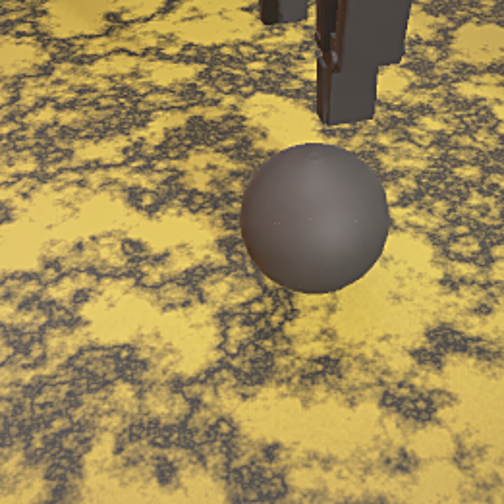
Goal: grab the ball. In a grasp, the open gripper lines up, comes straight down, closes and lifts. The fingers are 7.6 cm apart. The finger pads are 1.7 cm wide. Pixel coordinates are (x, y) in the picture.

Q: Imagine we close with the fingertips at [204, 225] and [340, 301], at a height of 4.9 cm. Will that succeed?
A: No.
